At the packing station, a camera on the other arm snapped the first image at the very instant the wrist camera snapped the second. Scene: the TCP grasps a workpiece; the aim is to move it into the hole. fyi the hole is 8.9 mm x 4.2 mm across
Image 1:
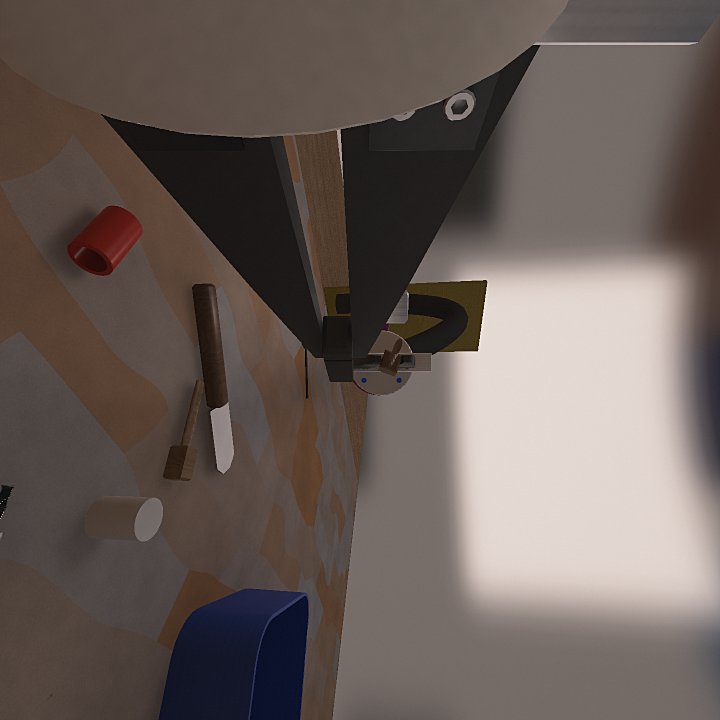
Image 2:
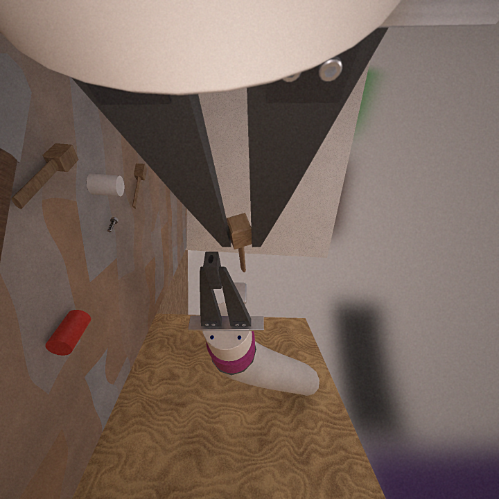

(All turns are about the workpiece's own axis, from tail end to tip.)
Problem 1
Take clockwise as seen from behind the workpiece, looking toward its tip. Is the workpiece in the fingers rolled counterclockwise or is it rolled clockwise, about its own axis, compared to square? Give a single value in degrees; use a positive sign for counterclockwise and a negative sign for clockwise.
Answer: 20

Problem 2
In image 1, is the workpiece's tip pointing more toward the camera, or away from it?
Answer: toward

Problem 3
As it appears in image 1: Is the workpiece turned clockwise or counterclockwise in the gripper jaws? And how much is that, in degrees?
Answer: 20° clockwise
